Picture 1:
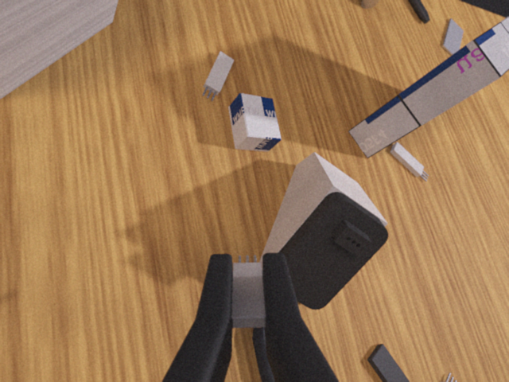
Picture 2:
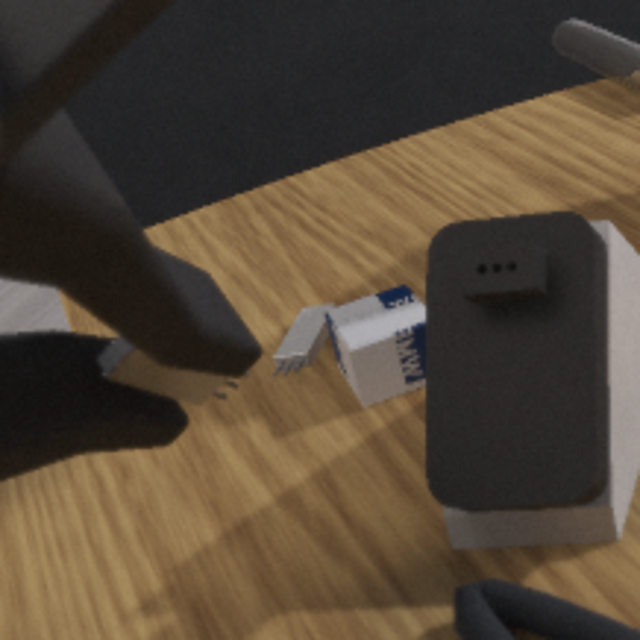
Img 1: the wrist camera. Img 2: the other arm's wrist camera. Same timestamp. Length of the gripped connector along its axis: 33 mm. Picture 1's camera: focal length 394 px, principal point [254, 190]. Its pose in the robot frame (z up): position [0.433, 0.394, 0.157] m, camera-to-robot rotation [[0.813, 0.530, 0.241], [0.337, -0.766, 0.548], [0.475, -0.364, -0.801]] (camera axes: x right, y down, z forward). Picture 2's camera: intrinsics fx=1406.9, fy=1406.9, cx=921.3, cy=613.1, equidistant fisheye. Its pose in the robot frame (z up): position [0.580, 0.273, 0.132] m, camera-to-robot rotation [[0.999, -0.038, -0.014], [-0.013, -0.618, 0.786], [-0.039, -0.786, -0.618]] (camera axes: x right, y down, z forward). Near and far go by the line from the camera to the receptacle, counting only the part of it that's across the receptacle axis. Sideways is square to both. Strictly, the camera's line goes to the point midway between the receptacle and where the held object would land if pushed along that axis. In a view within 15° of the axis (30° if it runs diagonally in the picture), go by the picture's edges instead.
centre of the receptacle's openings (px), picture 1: [353, 242]
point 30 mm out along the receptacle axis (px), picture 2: [432, 219]
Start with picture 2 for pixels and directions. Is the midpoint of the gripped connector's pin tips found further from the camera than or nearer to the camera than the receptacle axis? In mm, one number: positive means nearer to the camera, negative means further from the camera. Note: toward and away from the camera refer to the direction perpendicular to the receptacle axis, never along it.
-23.5
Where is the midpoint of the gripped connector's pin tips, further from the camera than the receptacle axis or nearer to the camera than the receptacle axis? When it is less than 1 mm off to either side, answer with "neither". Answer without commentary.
further
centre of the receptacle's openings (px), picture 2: [496, 268]
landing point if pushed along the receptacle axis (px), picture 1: [246, 229]
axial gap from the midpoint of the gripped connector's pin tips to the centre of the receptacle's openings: 18.8 mm
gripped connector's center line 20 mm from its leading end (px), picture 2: [169, 363]
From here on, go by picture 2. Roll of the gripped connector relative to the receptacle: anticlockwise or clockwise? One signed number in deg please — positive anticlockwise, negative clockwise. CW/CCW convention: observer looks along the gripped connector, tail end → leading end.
36
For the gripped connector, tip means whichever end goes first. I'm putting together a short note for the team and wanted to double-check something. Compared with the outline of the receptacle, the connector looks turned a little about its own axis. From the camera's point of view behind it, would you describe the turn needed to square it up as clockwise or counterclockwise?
Clockwise
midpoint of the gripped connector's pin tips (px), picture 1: [247, 256]
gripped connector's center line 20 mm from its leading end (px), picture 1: [247, 292]
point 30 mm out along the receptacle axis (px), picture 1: [378, 290]
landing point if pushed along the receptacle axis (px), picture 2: [288, 402]
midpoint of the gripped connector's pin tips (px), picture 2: [235, 386]
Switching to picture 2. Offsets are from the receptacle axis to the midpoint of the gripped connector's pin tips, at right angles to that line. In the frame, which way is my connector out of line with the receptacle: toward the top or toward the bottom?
bottom
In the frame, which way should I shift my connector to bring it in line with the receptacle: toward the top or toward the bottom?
top
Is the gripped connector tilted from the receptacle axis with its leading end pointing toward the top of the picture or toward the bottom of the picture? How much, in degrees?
1° down
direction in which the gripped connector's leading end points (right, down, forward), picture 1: [-0.03, -0.36, 0.93]
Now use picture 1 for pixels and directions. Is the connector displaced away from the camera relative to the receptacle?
No
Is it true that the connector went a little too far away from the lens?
No
